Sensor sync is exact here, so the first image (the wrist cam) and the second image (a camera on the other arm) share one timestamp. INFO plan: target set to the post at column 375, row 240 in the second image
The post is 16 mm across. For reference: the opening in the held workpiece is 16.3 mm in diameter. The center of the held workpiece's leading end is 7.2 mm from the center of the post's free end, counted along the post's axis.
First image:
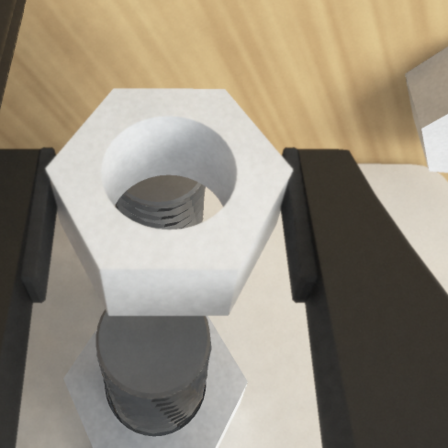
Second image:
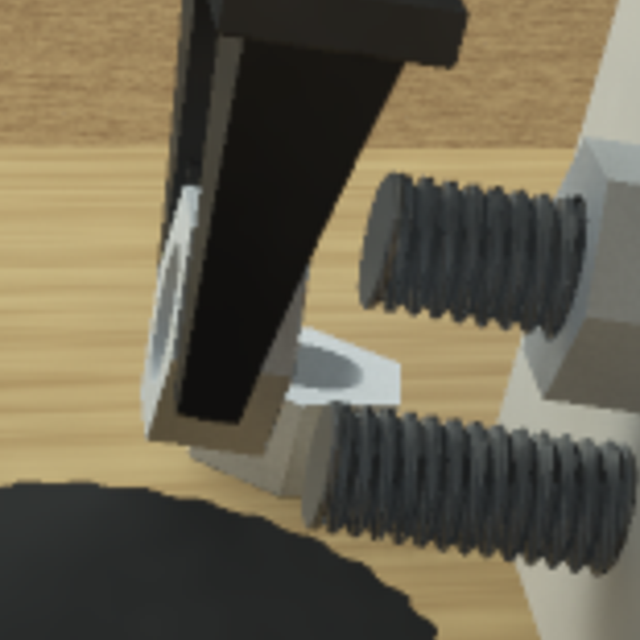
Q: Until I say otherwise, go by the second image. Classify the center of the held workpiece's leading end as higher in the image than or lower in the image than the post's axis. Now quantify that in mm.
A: 11.3 mm lower
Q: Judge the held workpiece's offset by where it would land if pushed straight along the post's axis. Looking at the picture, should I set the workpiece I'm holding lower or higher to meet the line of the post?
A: higher
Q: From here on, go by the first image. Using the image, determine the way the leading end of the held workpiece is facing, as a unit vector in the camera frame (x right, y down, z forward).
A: [-0.01, 0.63, 0.78]
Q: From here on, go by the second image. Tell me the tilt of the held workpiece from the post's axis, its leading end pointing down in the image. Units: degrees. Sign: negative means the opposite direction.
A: 0
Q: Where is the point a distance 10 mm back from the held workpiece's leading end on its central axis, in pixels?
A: (196, 317)
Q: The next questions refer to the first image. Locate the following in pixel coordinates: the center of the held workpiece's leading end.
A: (168, 224)
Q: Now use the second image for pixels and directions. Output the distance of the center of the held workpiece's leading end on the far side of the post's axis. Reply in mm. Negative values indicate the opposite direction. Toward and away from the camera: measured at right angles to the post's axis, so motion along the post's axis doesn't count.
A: 6.0
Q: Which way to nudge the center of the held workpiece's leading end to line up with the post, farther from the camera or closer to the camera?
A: closer
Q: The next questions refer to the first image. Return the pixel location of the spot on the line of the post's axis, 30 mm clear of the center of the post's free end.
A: (147, 227)
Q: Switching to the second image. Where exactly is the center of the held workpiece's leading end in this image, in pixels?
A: (283, 329)
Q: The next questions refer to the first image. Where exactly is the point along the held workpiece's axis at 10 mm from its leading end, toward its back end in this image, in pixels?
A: (169, 185)
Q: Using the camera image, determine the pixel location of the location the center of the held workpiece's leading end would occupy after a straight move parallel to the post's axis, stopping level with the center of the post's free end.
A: (168, 248)
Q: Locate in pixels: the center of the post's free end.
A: (153, 335)
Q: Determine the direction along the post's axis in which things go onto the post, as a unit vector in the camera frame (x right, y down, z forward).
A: [0.00, 0.62, 0.78]
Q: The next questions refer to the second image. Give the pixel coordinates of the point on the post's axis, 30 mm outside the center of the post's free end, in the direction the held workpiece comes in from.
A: (107, 200)
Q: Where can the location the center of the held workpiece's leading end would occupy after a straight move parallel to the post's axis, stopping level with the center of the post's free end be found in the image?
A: (346, 339)
